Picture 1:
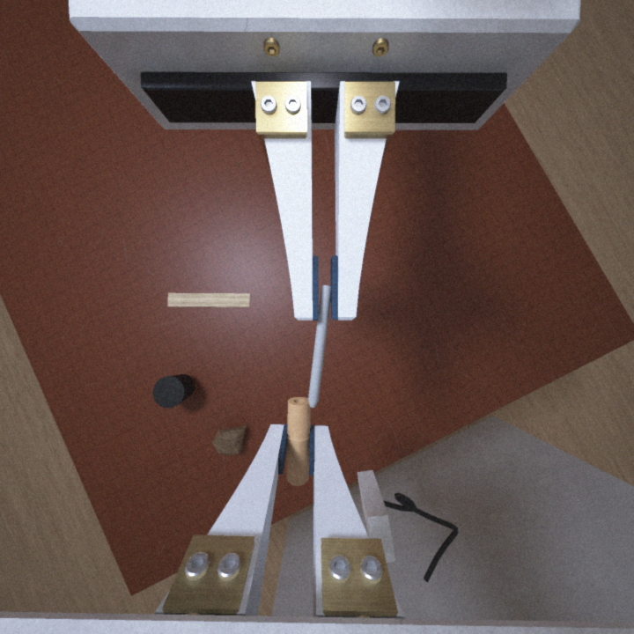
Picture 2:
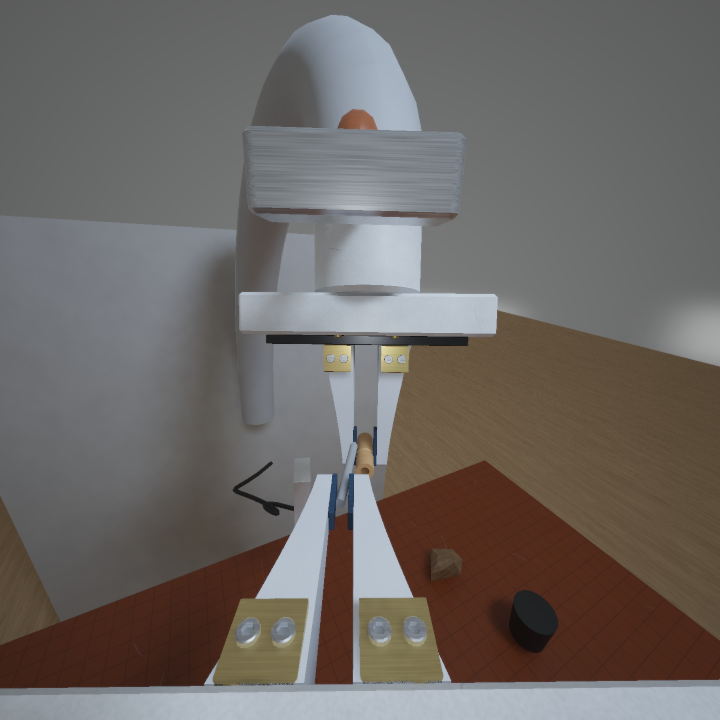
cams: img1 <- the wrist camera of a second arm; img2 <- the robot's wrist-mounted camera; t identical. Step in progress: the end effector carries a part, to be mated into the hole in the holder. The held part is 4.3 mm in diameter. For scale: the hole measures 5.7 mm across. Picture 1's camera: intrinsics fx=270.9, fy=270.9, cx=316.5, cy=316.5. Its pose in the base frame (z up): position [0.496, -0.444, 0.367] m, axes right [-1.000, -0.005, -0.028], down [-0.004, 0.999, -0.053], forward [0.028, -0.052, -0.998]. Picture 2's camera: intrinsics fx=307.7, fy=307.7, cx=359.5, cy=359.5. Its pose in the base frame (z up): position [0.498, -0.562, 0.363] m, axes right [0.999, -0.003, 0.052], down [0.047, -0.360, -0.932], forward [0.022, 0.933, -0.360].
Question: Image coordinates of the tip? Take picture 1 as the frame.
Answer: (312, 406)

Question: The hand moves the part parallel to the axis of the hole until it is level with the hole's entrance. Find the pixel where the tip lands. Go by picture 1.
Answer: (312, 421)

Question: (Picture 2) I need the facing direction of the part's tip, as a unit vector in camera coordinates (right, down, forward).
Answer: [0.11, -0.25, 0.96]

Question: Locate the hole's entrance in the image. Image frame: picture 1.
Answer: (299, 400)

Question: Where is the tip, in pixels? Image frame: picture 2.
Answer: (354, 443)

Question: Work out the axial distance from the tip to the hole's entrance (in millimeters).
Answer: 6 mm

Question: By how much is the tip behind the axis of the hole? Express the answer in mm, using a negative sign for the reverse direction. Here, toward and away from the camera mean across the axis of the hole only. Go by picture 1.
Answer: -23

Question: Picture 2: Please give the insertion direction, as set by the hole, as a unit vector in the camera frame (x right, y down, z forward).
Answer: [0.01, -0.25, 0.97]

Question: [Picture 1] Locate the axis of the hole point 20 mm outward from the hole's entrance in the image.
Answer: (300, 361)

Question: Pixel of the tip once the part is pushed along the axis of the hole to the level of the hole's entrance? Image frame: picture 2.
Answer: (354, 438)

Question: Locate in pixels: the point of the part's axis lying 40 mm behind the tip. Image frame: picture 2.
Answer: (343, 488)

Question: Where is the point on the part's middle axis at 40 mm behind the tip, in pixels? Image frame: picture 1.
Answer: (324, 309)

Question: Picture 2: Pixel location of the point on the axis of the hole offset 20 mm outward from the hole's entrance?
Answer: (364, 493)

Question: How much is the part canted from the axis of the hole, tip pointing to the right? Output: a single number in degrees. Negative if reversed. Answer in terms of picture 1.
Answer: -5

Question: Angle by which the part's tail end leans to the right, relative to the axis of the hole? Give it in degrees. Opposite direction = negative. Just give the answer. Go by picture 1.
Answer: 5

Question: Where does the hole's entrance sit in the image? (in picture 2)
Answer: (364, 471)

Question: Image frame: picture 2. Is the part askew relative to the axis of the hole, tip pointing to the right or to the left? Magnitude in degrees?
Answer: right, 5 deg

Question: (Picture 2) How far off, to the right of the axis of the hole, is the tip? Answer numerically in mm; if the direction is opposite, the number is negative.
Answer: -7

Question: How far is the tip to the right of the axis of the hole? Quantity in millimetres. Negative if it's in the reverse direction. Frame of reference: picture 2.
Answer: -7
